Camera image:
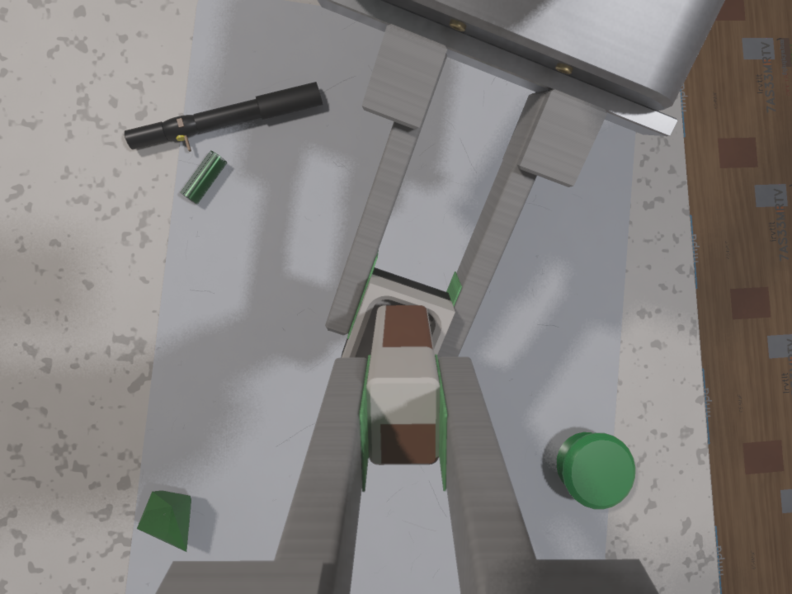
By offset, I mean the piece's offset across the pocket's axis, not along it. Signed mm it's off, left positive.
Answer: -2.9 mm
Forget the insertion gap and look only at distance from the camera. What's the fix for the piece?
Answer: Move it away from the camera.
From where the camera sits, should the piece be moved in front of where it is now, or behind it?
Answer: behind
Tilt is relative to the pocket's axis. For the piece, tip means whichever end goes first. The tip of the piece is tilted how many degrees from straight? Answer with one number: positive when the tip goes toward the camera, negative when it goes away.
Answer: -1.7°
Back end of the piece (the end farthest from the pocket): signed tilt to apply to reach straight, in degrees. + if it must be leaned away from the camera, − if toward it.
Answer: 1.7°
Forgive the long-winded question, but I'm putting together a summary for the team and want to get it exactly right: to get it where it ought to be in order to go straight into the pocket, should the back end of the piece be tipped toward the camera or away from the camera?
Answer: Away
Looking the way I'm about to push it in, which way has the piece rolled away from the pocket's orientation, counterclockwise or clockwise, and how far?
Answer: Counterclockwise, 20.4°.
